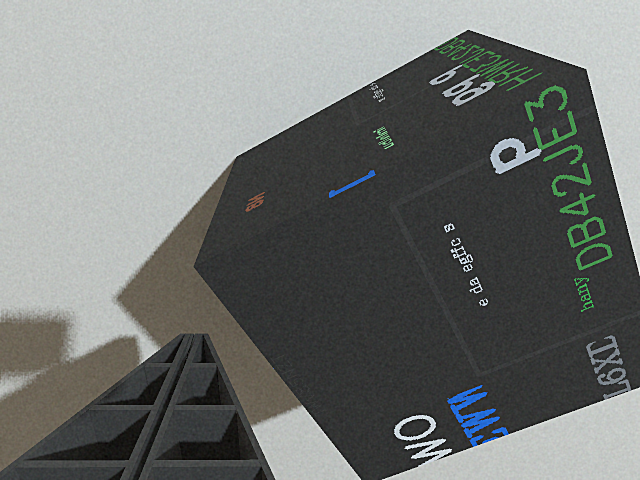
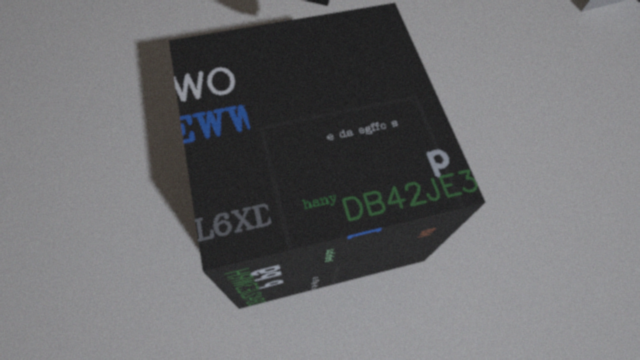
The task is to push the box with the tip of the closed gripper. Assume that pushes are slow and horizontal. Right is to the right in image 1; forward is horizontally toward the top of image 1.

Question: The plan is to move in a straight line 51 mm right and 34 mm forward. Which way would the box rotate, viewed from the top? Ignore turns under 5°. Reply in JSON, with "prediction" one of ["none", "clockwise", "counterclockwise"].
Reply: {"prediction": "clockwise"}
